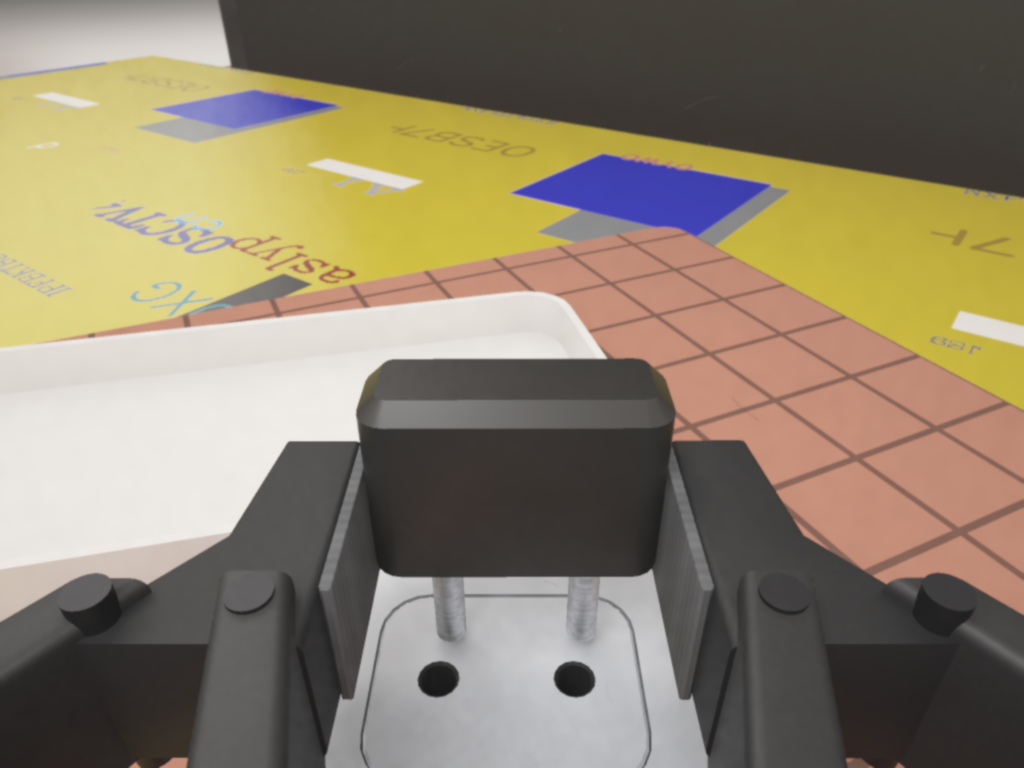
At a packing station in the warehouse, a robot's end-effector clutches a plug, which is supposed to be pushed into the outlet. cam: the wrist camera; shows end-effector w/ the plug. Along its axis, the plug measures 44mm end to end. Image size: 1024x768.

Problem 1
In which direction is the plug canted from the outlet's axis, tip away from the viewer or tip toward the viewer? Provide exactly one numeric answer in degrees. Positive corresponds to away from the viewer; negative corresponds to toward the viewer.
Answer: 0

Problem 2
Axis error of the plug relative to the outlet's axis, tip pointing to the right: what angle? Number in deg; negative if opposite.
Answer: 0

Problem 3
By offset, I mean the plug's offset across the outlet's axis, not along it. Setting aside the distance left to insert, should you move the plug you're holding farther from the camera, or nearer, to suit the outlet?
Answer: Nearer
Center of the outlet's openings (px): (506, 678)
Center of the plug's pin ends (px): (516, 631)
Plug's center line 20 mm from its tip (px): (515, 531)
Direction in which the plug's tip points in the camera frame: [0.00, 0.84, 0.53]
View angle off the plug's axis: 39°
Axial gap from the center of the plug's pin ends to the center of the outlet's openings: 0.0010 m
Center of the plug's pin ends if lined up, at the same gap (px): (506, 674)
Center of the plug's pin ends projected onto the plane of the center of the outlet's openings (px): (516, 636)
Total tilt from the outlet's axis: 0°
